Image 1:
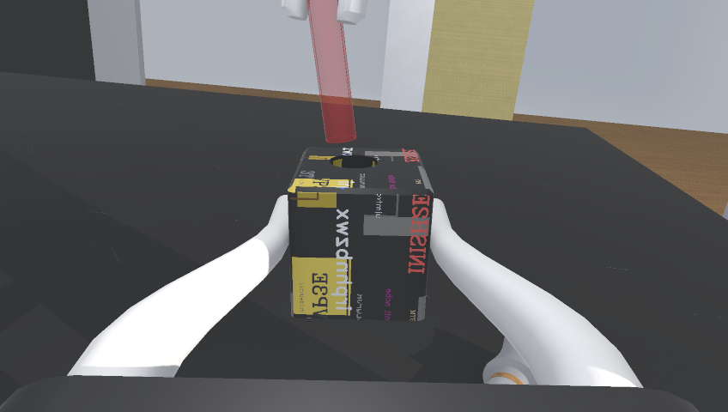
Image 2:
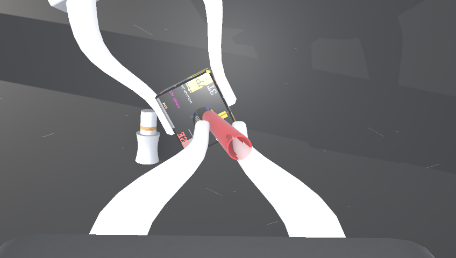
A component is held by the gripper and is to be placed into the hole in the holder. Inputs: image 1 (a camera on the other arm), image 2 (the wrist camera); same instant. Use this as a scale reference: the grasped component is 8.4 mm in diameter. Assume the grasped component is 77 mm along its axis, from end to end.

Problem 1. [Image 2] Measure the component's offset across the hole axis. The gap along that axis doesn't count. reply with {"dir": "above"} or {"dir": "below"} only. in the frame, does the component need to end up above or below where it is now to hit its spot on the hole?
{"dir": "below"}
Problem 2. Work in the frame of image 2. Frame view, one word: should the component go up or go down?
down
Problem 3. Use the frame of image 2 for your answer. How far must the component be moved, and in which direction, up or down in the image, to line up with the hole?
1.9 mm down
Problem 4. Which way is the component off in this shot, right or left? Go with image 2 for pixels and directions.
It's off to the right.
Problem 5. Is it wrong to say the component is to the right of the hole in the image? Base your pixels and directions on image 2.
No
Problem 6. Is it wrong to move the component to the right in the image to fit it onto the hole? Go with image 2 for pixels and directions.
Yes
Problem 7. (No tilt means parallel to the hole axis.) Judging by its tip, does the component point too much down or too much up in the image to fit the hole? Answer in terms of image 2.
down
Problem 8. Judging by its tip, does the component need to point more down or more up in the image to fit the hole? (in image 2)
up
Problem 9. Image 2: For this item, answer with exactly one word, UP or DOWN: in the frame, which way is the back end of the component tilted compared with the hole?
UP
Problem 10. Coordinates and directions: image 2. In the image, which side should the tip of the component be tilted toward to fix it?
Right
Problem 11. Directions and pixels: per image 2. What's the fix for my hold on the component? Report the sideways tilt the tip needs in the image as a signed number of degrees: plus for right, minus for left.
7°
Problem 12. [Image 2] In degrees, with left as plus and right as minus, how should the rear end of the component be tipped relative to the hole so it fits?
+7°
